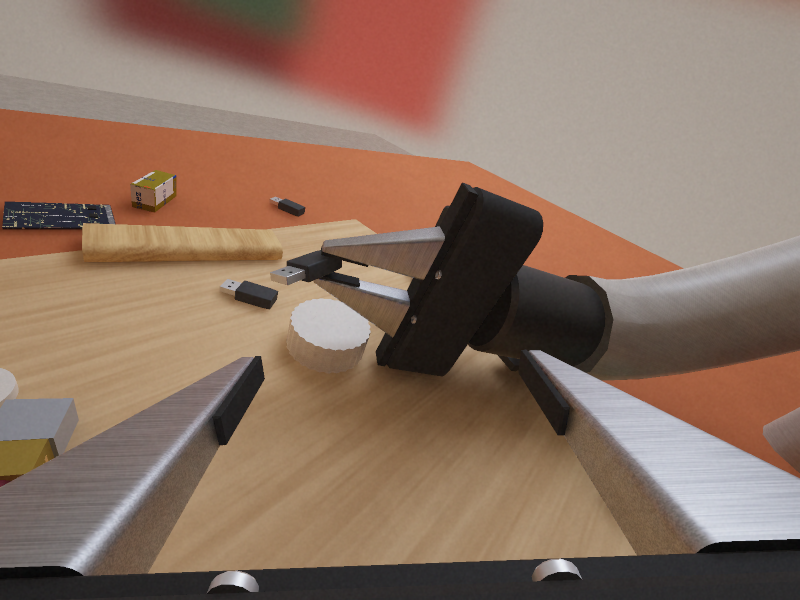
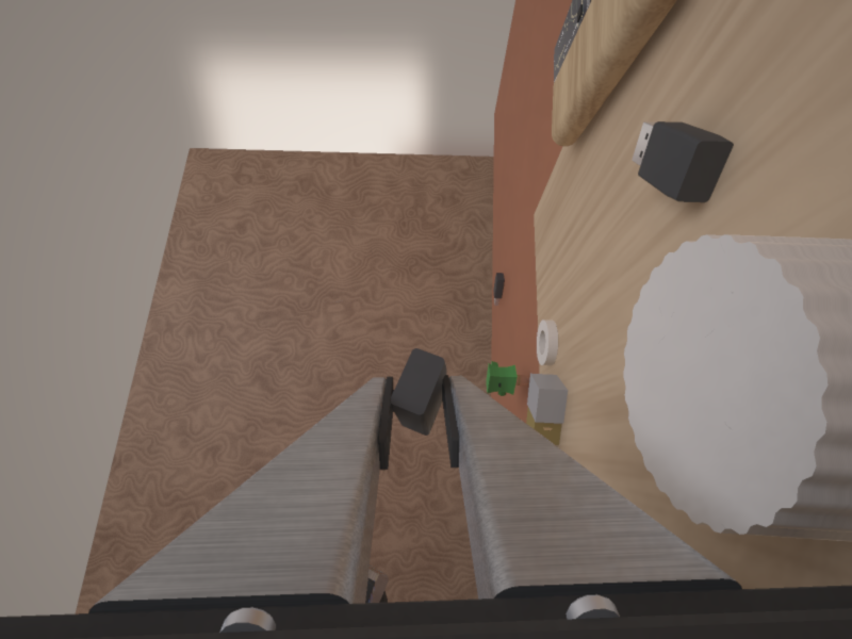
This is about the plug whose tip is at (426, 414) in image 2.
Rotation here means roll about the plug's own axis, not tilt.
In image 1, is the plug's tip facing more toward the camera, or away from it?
toward
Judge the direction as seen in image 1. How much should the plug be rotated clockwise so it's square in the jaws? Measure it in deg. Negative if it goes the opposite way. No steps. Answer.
+24
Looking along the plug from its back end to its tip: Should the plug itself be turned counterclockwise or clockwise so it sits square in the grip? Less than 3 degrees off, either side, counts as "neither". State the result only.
counterclockwise
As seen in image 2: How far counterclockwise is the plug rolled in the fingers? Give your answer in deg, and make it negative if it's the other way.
-24
